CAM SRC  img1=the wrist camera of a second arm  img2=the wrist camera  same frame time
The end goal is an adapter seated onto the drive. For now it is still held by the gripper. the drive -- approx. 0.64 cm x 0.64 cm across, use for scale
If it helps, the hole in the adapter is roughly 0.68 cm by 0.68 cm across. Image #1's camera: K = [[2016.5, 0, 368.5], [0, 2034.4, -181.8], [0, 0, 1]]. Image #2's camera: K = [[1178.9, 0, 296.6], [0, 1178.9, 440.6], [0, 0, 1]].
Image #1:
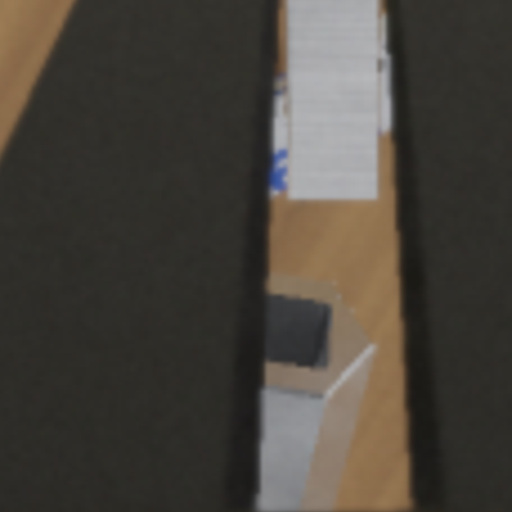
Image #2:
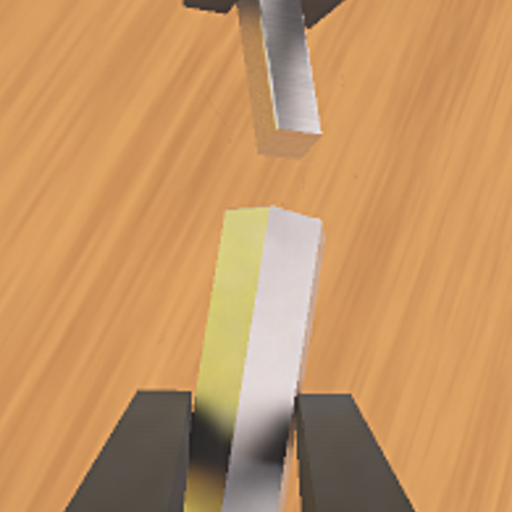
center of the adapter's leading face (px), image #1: (284,329)
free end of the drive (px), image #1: (333,179)
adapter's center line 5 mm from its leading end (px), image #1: (272,379)
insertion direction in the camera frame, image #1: [0.00, -0.97, -0.25]
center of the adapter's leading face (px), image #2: (276,222)
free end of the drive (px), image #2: (289,144)
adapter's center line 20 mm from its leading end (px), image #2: (251,383)
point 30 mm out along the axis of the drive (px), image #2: (322,369)
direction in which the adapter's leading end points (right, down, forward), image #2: [0.15, -0.98, 0.11]
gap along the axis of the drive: 11.3 mm
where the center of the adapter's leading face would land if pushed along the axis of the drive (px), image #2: (265,140)
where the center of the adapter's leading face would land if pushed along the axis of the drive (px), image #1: (282,182)
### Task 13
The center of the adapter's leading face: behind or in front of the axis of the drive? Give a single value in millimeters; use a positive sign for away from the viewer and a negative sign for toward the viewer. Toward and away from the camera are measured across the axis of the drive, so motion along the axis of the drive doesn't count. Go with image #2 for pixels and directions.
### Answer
-2.0
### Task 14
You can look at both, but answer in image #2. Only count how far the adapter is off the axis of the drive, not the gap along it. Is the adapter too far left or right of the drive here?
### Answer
left
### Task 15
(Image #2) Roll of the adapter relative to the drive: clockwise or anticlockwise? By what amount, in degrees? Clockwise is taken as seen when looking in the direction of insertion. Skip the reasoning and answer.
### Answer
anticlockwise, 1°
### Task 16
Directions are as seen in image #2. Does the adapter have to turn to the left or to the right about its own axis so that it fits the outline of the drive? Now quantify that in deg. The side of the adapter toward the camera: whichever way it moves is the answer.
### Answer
right, 1°
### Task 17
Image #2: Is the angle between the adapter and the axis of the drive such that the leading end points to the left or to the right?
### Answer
right
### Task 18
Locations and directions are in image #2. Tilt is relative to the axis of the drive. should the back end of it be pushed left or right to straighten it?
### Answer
right
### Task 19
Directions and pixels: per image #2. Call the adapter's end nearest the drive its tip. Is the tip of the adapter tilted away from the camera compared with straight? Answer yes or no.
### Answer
no
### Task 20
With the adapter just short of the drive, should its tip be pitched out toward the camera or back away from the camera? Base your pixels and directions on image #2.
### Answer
Back away from the camera
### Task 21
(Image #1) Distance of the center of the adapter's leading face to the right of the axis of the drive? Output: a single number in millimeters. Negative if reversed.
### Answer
-3.5
